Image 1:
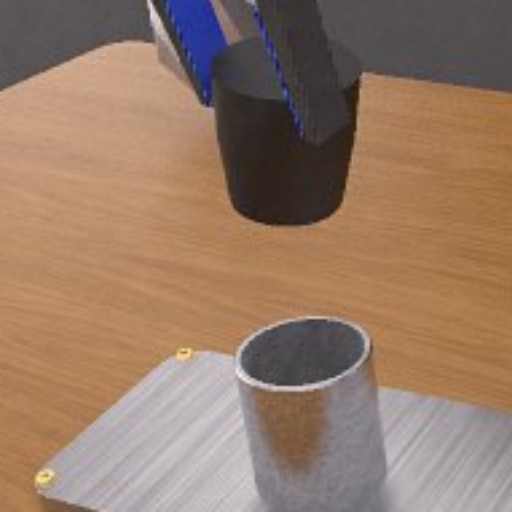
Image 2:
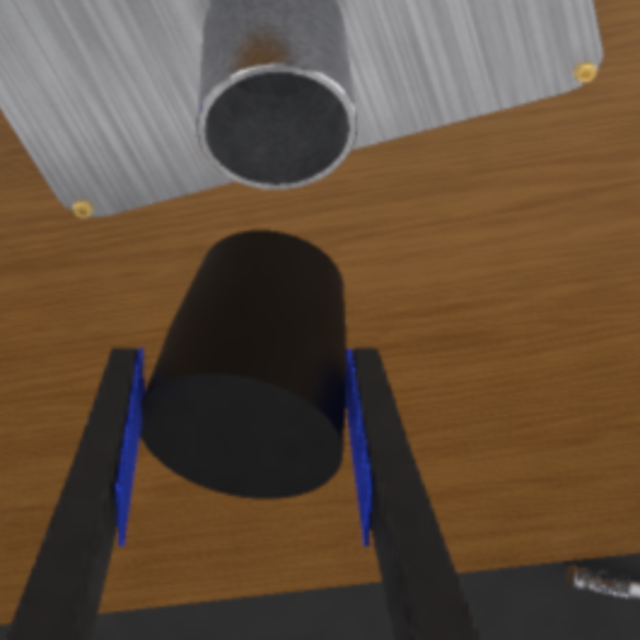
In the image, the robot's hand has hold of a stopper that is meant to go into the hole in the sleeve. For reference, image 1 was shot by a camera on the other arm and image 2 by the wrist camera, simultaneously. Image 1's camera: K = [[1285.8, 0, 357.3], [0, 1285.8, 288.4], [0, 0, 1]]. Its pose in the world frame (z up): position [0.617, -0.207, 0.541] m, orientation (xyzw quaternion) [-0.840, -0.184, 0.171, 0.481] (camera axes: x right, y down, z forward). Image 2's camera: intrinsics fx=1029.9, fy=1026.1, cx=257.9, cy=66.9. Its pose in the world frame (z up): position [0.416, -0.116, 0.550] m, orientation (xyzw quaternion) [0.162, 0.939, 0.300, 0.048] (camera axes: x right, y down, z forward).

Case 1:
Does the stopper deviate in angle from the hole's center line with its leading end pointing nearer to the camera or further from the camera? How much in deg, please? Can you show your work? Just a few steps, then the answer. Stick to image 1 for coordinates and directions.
If it were straight, the stopper would be seen about 66° from end-on
It's seen about 59° from end-on
Its back end leans 66 - 59 = 7° nearer to the camera, so its leading end points further from the camera
=> 7° further
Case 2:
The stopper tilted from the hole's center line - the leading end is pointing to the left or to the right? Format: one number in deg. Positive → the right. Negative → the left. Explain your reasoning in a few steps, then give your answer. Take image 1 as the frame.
Leading end at (286, 196)
20 mm back along its center line: (286, 119)
If it were straight, that would be at (274, 116)
The difference has a component of 11.1 px to the right
At about 4.46 px/mm, that's 11.1 / 4.46 = 2.5 mm
Its back end leans asin(2.5 / 20) = 7° that way, so its leading end points to the left
=> -7
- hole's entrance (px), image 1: (302, 351)
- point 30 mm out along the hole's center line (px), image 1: (285, 244)
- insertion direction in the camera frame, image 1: [0.11, 0.87, 0.48]
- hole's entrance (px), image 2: (277, 130)
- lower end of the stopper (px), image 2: (272, 281)
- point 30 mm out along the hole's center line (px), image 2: (280, 228)
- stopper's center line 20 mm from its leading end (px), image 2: (253, 371)
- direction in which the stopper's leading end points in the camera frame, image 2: [0.17, -0.59, 0.79]
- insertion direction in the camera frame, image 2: [-0.01, -0.58, 0.82]
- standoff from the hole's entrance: 42.7 mm
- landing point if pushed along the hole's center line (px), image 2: (268, 134)
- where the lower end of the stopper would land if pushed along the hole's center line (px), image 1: (310, 351)
